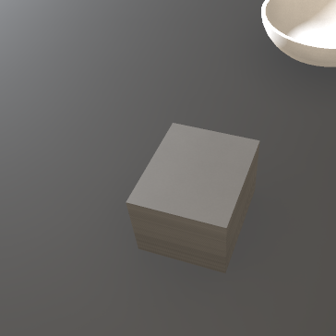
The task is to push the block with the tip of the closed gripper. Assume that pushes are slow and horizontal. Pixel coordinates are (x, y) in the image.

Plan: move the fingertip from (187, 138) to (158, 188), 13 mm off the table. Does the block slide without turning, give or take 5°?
No.
